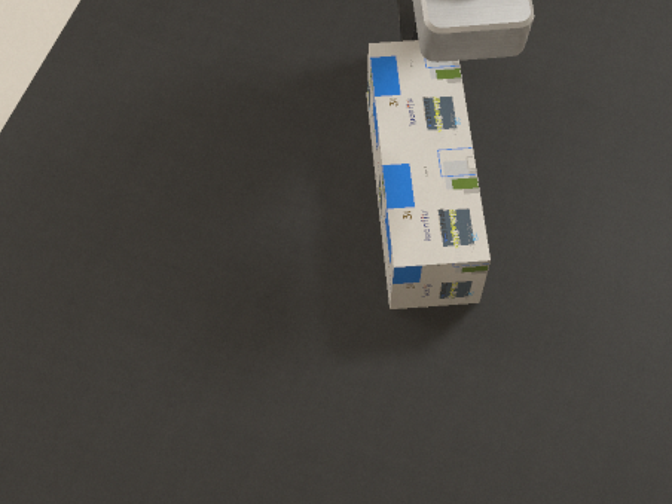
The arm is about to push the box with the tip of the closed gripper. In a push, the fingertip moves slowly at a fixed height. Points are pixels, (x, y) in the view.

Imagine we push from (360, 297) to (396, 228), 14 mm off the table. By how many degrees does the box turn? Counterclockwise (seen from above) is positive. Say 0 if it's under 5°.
14
